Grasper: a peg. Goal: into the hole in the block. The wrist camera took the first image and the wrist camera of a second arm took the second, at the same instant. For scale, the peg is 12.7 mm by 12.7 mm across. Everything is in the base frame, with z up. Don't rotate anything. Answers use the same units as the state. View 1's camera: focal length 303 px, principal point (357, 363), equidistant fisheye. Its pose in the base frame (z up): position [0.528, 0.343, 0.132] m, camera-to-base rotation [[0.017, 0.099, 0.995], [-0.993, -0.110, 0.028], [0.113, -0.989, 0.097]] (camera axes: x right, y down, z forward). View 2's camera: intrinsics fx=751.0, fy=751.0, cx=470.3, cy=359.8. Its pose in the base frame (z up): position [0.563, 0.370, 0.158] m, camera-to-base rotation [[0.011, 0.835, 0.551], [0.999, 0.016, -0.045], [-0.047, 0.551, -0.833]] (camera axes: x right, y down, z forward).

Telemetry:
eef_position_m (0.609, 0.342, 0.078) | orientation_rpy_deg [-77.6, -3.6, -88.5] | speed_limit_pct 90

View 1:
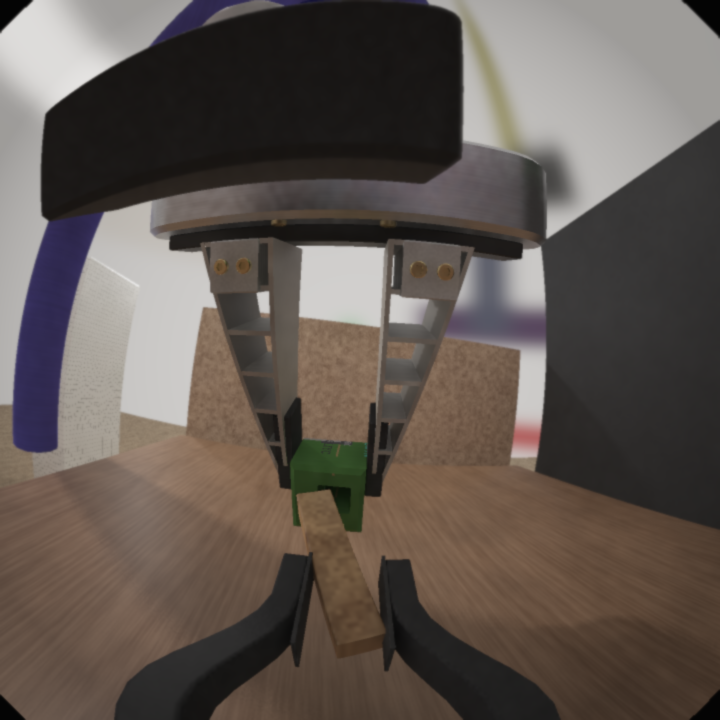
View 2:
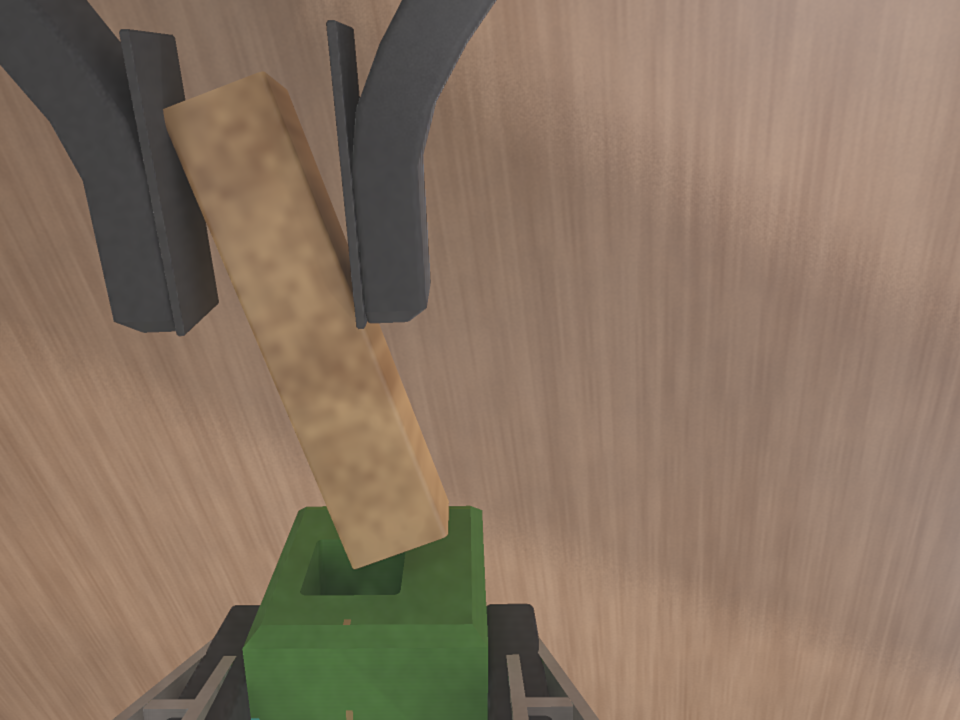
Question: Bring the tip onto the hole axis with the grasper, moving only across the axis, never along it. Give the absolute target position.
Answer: (0.609, 0.335, 0.077)
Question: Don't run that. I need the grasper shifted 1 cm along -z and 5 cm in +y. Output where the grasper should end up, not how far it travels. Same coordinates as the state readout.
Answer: (0.609, 0.392, 0.068)
